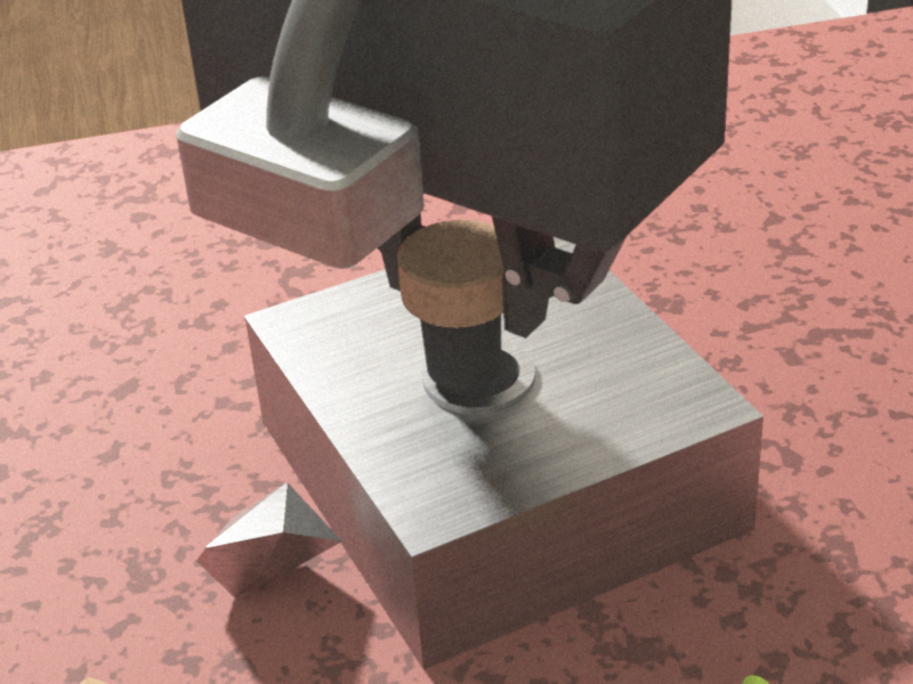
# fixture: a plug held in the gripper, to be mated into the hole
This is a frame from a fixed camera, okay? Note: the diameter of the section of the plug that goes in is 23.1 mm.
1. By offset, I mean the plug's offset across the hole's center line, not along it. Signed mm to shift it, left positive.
-4 mm

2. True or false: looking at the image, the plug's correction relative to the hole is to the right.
True

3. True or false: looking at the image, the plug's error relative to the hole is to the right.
False

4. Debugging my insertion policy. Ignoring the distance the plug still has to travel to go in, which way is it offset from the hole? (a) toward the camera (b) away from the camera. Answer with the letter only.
a
